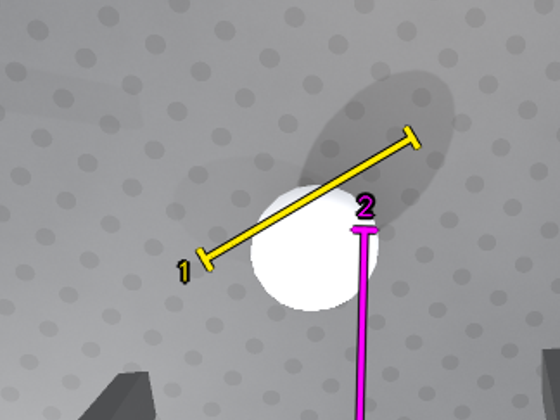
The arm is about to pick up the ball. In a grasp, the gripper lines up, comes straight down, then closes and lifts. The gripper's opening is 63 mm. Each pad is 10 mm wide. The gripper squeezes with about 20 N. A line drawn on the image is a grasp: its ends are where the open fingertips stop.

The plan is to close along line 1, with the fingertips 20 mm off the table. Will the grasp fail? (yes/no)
yes
